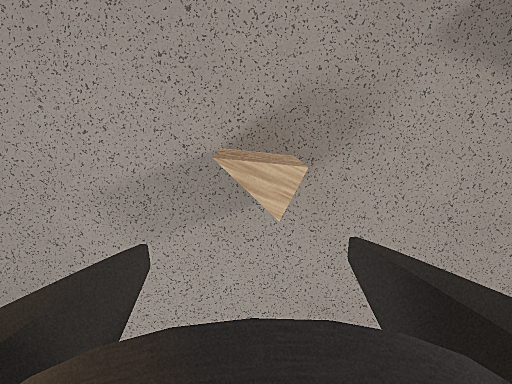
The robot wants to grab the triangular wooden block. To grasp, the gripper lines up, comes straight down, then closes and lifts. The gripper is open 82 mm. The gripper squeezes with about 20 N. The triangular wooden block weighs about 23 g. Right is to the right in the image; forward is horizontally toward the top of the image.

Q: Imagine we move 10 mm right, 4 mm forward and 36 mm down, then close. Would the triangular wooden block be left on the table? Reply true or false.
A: true

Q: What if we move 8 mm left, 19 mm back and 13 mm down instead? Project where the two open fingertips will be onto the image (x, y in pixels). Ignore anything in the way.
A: [146, 277] and [317, 271]

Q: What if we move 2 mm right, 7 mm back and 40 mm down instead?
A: [179, 229] and [324, 224]

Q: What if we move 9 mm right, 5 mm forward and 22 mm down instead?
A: [182, 223] and [349, 217]

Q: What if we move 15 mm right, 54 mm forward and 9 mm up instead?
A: [168, 117] and [420, 112]

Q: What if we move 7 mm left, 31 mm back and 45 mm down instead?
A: [169, 262] and [303, 257]

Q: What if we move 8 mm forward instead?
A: [148, 238] and [350, 231]
